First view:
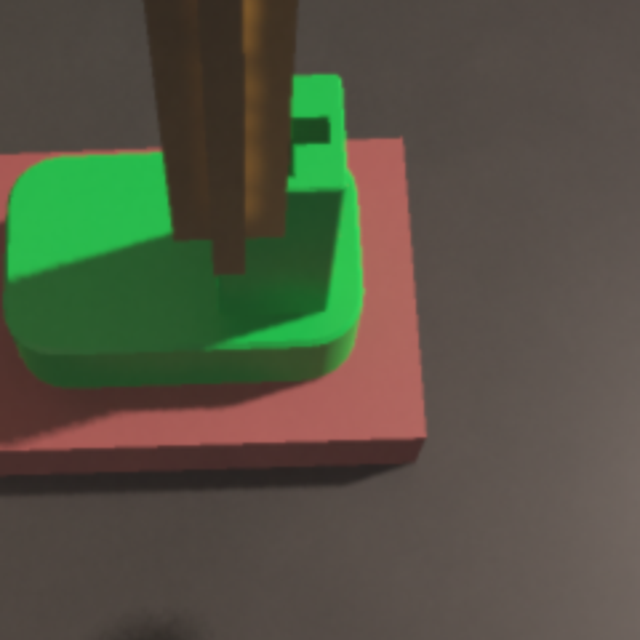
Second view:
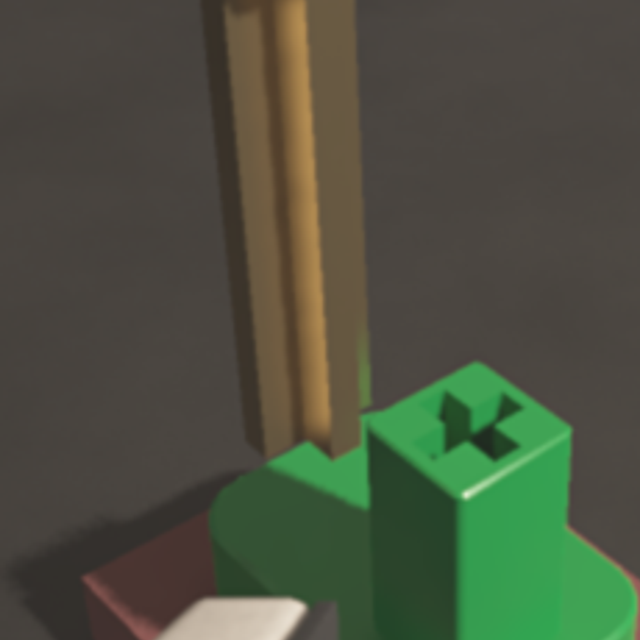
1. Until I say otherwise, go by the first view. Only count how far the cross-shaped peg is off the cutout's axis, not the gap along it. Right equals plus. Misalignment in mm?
-6.3 mm

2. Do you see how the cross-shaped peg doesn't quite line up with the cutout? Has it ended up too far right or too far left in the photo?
It's ended up too far left.

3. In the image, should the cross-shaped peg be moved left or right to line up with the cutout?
Right

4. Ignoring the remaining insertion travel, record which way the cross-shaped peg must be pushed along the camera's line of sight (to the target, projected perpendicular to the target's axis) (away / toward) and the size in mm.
Away, 17.9 mm
